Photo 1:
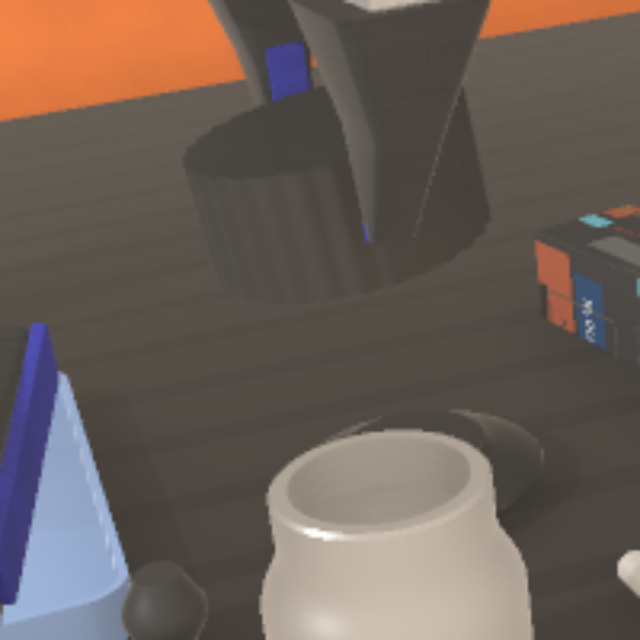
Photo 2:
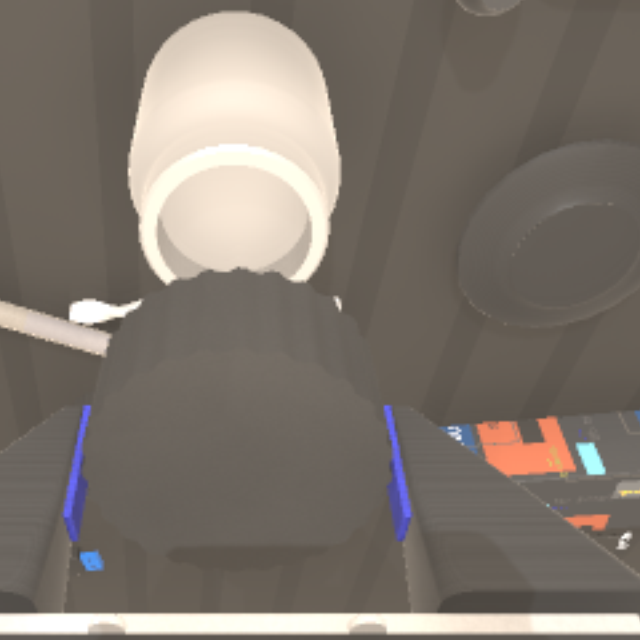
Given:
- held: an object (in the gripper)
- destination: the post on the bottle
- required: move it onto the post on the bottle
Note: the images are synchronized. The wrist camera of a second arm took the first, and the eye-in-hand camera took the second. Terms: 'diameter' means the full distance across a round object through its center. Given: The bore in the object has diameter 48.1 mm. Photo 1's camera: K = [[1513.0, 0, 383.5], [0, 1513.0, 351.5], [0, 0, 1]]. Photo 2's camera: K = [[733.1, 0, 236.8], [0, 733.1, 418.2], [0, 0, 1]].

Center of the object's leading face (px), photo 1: (353, 242)
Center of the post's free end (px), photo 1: (378, 478)
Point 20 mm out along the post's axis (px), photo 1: (366, 390)
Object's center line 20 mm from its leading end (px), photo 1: (328, 145)
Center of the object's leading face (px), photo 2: (237, 388)
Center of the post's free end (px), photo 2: (234, 237)
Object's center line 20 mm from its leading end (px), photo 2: (237, 458)
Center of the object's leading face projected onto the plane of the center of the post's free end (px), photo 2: (237, 242)
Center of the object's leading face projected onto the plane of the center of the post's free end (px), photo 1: (384, 475)
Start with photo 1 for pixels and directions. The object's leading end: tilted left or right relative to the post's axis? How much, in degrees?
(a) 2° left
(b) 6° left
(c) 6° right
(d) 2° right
c
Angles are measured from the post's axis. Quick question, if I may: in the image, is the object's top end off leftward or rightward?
It is off 6° leftward.
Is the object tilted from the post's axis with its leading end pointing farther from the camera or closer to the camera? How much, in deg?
Farther, 2°
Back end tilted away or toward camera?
toward
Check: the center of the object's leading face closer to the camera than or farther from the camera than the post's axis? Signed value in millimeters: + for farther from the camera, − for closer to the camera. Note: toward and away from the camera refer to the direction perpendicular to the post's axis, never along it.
1.2
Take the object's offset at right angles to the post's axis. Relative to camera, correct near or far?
Near
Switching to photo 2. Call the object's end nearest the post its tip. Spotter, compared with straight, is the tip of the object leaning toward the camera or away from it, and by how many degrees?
Away from the camera, 7°
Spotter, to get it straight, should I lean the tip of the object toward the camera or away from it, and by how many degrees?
Toward the camera, 7°
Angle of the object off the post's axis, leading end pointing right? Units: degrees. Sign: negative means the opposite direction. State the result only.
0
